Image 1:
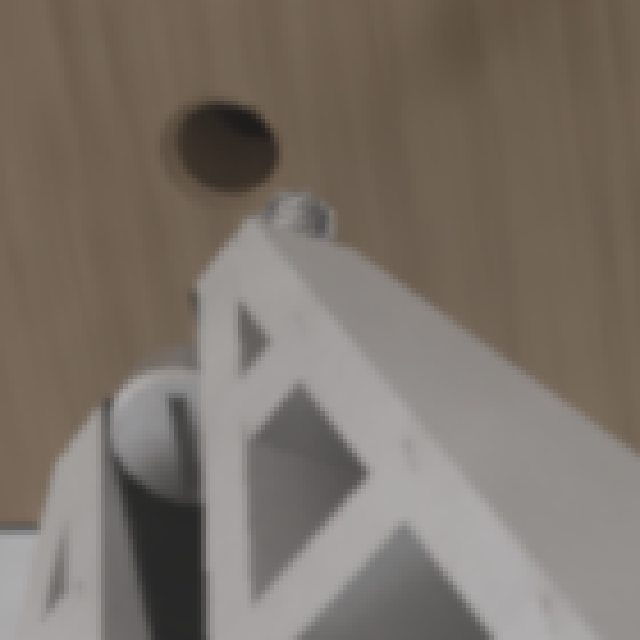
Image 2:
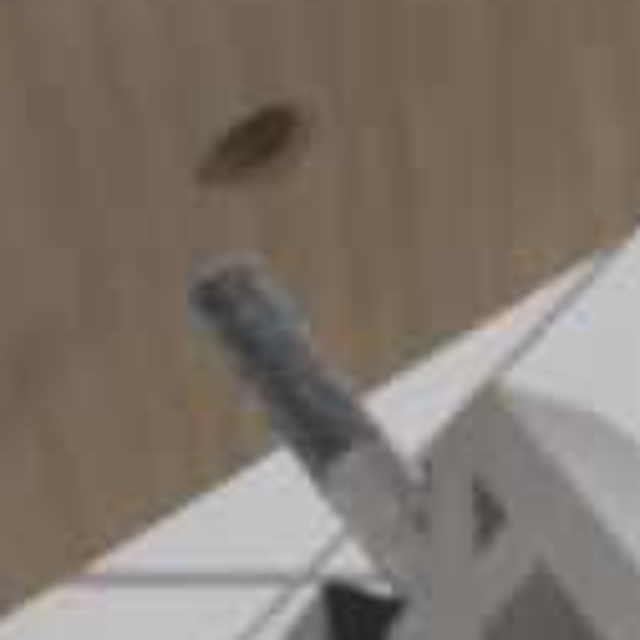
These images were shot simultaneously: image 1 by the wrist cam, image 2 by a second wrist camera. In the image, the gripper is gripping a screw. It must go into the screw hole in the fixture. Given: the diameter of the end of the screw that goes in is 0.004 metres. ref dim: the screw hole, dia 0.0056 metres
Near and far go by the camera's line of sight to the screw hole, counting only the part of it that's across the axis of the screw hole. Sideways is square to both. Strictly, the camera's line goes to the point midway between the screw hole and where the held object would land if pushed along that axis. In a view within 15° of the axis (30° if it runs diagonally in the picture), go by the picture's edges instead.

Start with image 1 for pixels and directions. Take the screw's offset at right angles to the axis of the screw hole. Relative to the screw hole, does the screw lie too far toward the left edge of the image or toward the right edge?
It lies too far toward the right edge.
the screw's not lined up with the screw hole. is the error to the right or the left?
to the right
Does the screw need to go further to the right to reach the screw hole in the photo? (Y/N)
N
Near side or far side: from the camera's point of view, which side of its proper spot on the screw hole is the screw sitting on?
Near side
